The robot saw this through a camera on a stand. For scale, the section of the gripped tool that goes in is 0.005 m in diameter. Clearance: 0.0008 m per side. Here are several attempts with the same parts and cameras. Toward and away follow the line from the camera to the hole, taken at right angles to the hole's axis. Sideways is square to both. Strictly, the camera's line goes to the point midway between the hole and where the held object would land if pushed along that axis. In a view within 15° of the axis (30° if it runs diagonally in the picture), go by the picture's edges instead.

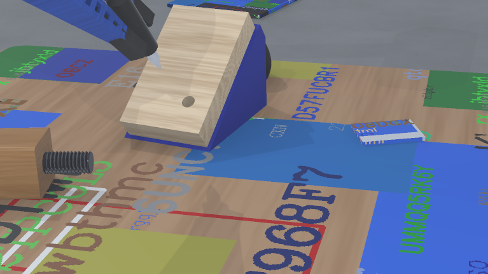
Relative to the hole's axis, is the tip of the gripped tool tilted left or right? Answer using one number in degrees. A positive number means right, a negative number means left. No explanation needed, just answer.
0
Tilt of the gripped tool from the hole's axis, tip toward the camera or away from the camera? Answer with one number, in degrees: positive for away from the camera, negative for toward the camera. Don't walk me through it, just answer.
0
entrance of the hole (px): [188, 101]
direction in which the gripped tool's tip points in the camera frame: [0.22, 0.53, 0.82]
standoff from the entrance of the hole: 28.7 mm

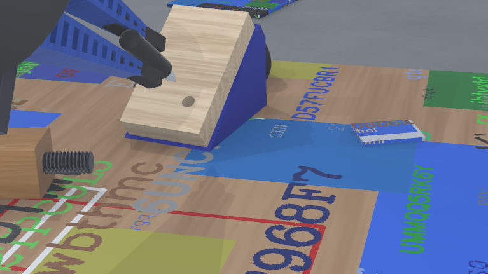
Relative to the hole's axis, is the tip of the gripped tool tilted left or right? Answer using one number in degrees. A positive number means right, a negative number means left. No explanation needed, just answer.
8
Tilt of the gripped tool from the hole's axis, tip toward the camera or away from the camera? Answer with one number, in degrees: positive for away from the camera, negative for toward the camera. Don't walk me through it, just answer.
10
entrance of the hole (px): [188, 101]
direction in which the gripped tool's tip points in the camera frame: [0.26, 0.33, 0.91]
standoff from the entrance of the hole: 12.1 mm

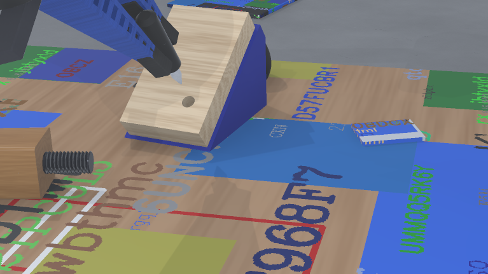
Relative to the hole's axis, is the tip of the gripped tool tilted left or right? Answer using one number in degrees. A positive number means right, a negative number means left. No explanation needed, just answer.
-2
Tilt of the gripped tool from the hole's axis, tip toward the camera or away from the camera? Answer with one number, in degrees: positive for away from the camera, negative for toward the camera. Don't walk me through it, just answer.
2
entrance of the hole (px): [188, 101]
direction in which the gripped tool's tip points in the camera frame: [0.19, 0.53, 0.83]
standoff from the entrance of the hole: 11.7 mm

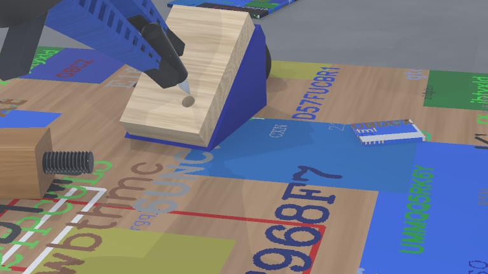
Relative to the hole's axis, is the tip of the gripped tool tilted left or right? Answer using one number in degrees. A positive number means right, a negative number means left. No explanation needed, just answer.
0
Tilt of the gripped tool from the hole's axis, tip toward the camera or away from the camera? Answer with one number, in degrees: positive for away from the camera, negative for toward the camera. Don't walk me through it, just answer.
0
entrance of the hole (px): [188, 101]
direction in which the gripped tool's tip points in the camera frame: [0.23, 0.53, 0.81]
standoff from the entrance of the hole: 0.2 mm

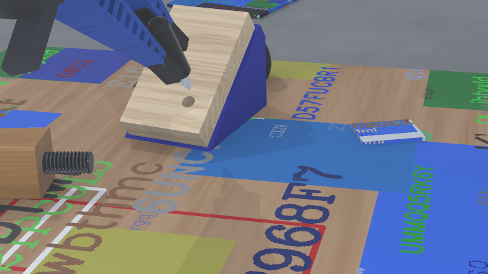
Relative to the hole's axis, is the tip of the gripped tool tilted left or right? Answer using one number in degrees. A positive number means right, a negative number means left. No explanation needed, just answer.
-3
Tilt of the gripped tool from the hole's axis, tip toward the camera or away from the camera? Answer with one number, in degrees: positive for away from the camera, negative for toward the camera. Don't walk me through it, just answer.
3
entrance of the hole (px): [188, 101]
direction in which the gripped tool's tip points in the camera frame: [0.16, 0.52, 0.84]
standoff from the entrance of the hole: 11.5 mm

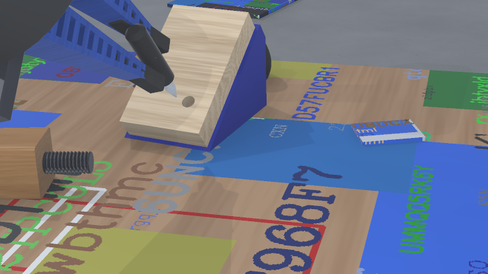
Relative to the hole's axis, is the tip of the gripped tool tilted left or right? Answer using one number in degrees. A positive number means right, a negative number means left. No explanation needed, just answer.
0
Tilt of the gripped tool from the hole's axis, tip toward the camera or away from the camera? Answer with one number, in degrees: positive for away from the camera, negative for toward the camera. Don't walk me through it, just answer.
0
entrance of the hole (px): [188, 101]
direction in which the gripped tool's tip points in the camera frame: [0.23, 0.53, 0.81]
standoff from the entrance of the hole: 10.3 mm

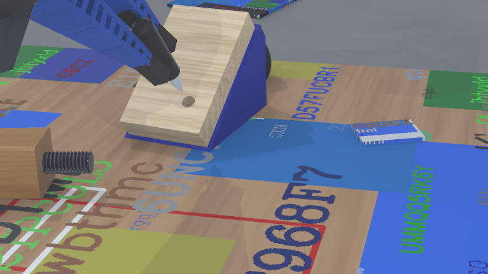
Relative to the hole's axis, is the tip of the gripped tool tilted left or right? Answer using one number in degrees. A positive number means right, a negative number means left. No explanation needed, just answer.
0
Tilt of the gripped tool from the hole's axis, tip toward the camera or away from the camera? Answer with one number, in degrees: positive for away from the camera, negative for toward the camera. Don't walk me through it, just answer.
0
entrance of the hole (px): [188, 101]
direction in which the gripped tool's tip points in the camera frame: [0.23, 0.53, 0.81]
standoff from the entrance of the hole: 9.3 mm

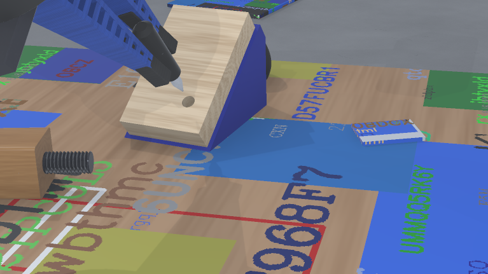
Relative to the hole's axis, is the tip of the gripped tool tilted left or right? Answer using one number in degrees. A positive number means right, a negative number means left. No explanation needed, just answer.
1
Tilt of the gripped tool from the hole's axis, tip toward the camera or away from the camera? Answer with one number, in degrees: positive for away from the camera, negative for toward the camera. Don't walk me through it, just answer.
1
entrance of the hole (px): [188, 101]
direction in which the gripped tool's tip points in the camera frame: [0.23, 0.51, 0.83]
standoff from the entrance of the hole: 6.4 mm
